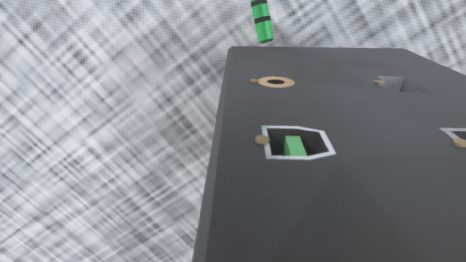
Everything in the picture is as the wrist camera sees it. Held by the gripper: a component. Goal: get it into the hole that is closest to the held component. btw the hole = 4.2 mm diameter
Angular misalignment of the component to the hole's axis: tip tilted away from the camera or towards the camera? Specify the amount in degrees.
Towards, 13 deg
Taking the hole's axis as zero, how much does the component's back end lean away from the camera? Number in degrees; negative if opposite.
13
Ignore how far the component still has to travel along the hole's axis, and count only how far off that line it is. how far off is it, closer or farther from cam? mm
farther, 1.4 mm
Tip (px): (266, 42)
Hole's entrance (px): (276, 81)
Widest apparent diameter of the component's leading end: 11 px
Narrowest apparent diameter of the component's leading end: 1 px
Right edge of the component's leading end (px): (272, 41)
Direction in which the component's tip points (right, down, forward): [0.22, 0.96, 0.19]
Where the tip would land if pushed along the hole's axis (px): (264, 79)
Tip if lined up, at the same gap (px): (278, 43)
